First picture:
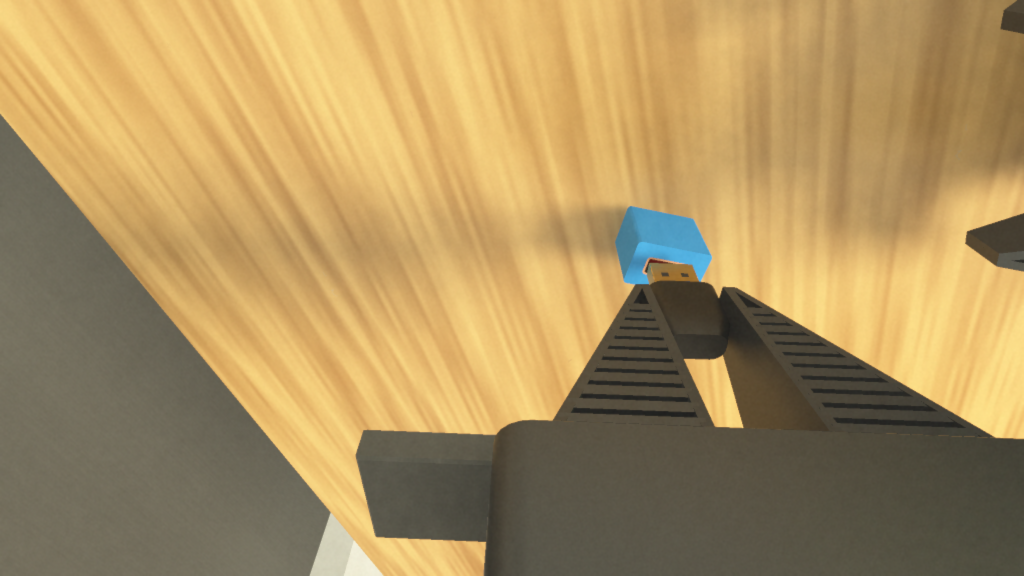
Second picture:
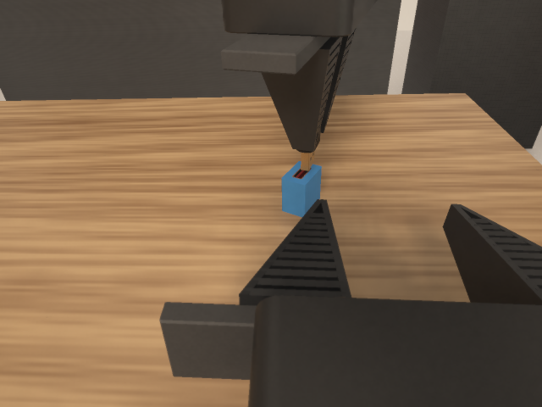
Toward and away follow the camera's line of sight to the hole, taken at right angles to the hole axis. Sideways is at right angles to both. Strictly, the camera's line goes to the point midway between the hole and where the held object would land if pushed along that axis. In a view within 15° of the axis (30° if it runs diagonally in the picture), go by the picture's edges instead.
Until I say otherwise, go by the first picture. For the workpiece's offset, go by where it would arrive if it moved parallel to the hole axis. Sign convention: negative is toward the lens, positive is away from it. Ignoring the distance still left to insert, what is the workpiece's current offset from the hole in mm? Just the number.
-2.9
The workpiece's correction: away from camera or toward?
Away from the camera.
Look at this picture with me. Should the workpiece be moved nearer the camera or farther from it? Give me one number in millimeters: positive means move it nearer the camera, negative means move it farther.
-2.9 mm
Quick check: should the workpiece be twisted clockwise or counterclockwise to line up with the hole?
clockwise
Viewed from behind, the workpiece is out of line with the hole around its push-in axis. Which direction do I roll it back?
Clockwise
